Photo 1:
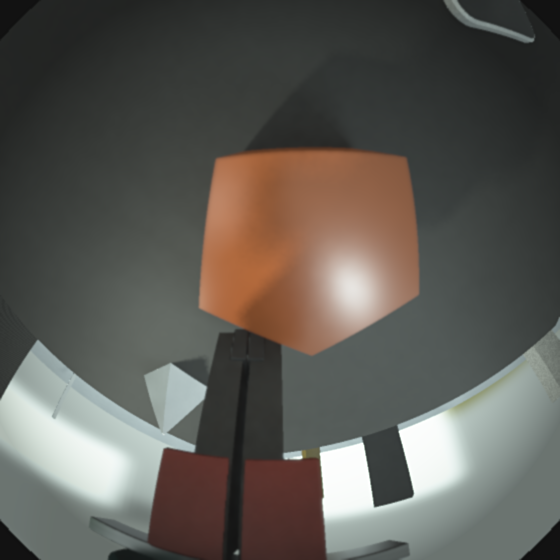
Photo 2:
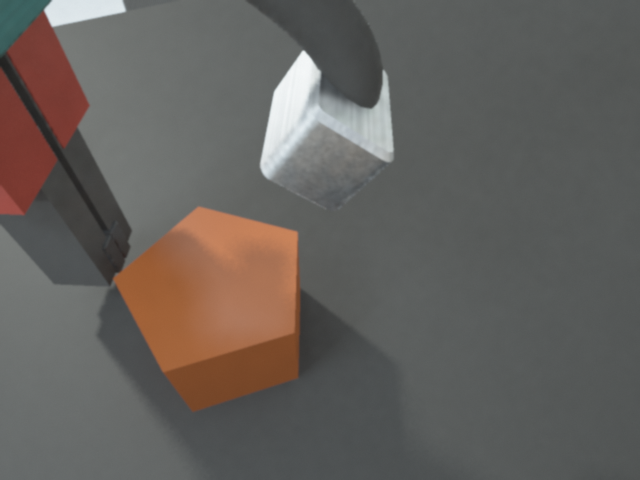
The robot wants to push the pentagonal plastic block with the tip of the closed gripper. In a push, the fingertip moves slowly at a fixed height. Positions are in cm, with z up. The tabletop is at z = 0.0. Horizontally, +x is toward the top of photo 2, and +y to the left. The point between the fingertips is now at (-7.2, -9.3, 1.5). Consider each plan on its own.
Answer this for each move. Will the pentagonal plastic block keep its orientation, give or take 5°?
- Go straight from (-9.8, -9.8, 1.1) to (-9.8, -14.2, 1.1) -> Yes.
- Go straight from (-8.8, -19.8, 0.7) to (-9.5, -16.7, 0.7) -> Yes.
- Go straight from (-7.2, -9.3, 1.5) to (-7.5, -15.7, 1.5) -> No.
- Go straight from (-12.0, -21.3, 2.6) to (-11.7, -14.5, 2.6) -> No.
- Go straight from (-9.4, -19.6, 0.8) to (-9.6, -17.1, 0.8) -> Yes.
